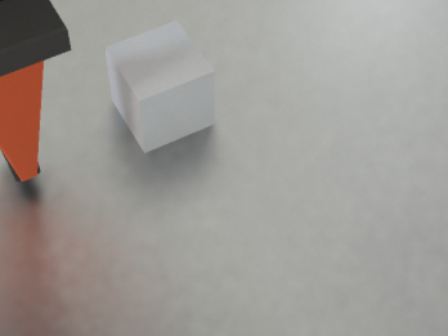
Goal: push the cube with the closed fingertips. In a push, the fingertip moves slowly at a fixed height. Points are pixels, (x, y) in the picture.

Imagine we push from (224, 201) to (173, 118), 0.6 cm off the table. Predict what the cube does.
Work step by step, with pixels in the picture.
In the picture, it goes mostly up.
The center of mass is at (160, 86). Projected to the push's height, it's at (161, 99).
The push's line passes through the center of mass.
Pushing up, through the center of mass, slides it with almost no turn.
Answer: It slides along with almost no turn.
